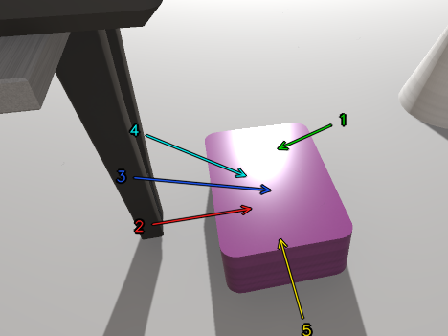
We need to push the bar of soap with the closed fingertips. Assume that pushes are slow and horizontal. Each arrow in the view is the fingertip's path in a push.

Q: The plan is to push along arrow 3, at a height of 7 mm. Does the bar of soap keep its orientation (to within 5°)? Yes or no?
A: No
